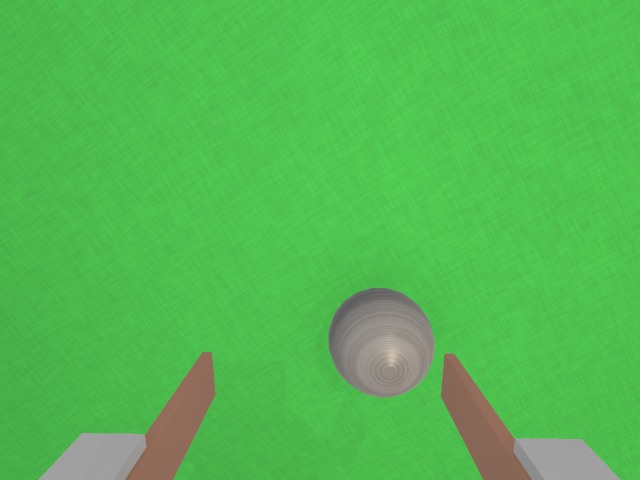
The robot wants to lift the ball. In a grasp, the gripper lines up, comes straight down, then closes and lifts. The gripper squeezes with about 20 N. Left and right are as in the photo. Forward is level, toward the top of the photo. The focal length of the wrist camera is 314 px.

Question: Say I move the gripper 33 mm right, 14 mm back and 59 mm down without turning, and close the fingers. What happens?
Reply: It's held firmly, and lifts cleanly.

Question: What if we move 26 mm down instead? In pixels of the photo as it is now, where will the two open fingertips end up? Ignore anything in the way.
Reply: [236, 333] and [418, 334]
